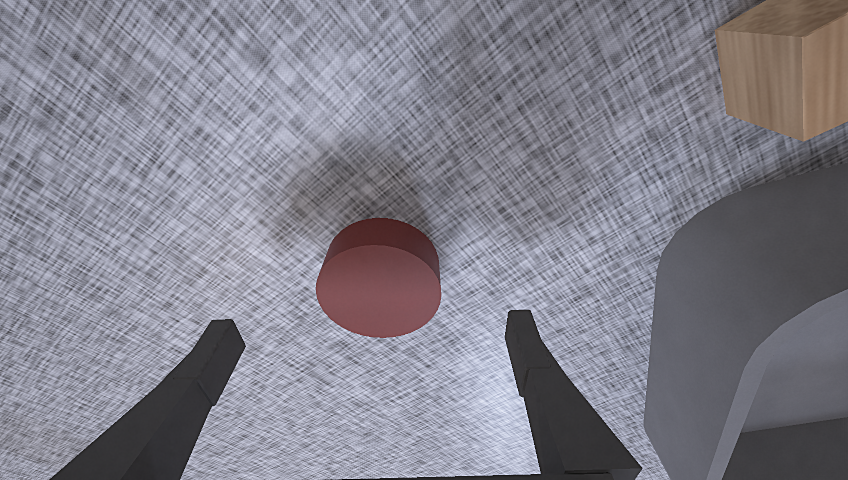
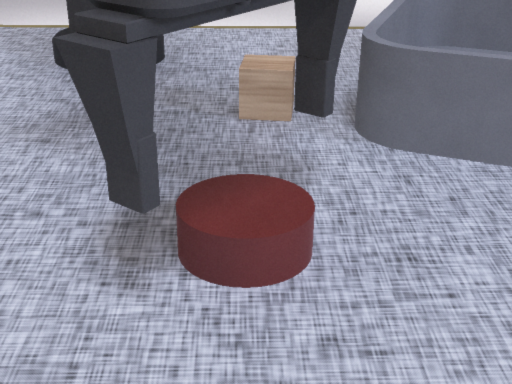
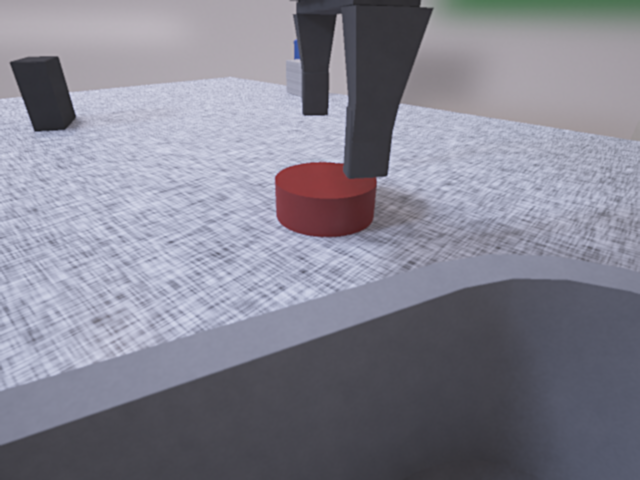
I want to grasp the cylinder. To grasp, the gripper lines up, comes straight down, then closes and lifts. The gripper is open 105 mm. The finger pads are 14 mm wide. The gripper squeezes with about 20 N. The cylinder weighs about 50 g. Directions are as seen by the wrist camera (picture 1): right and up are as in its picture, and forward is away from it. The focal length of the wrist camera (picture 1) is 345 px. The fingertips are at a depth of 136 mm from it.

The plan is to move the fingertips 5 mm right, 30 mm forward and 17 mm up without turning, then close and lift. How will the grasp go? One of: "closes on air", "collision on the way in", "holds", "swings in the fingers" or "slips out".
holds

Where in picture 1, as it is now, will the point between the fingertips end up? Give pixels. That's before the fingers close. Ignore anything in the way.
[391, 277]

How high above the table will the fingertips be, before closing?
10 mm

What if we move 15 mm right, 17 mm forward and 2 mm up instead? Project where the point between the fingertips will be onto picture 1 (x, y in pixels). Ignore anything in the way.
[411, 313]
